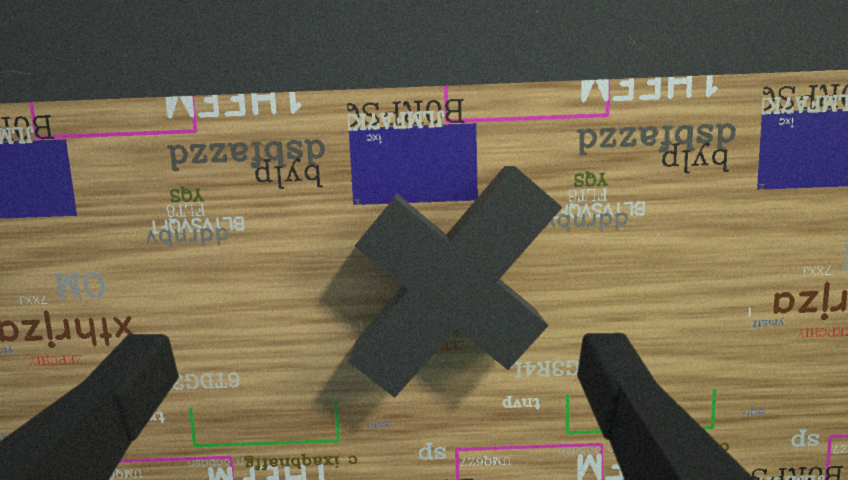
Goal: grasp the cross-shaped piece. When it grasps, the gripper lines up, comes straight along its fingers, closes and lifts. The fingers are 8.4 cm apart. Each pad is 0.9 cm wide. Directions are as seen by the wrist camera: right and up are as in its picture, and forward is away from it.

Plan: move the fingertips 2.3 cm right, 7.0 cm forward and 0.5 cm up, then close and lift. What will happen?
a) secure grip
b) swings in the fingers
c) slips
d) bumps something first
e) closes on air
a
